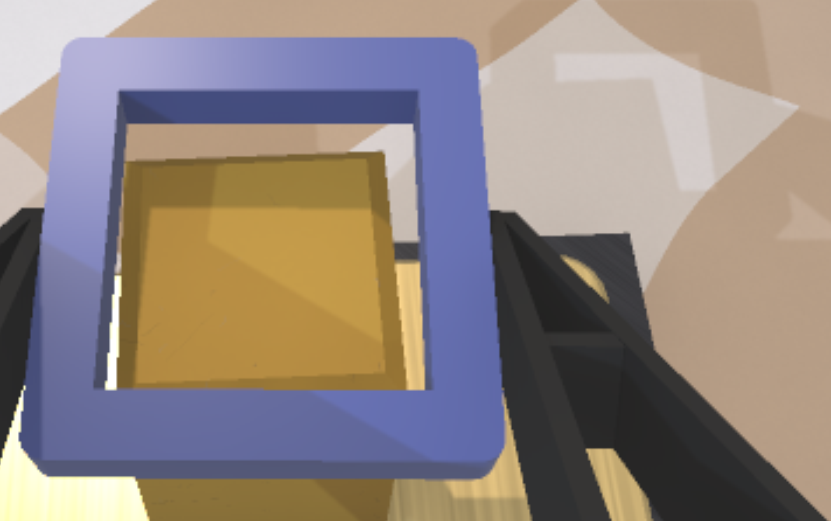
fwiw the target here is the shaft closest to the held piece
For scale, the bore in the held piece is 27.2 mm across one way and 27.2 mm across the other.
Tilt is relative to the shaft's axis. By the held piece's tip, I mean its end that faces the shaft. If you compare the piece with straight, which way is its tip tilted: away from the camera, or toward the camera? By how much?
Away from the camera, 6 degrees
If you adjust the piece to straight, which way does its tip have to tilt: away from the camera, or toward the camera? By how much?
Toward the camera, 6 degrees
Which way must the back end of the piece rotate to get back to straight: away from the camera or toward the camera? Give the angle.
Away from the camera, 6°
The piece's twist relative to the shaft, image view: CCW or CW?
CW
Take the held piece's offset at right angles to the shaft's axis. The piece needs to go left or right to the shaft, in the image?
Left
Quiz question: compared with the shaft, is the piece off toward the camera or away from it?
Toward it
